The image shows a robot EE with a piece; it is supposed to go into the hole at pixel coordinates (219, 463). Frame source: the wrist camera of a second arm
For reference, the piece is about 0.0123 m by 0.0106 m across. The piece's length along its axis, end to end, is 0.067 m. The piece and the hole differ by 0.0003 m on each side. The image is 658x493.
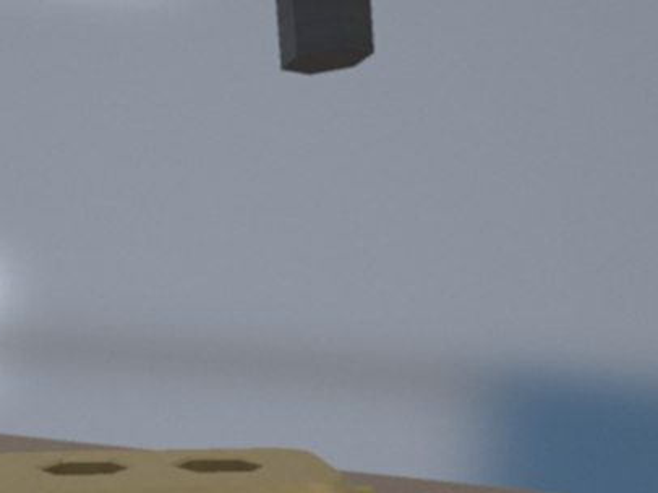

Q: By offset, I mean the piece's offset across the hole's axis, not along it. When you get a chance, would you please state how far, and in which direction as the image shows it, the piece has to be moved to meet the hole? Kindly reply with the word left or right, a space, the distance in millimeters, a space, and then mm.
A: left 14 mm
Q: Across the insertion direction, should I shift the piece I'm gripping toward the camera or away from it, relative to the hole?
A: I should shift it toward the camera.
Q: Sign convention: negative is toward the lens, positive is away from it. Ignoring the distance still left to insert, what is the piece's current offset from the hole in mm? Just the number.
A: 3
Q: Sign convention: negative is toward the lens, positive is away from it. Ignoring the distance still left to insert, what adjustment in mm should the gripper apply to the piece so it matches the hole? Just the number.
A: -3
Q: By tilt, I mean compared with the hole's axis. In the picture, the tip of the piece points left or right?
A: right
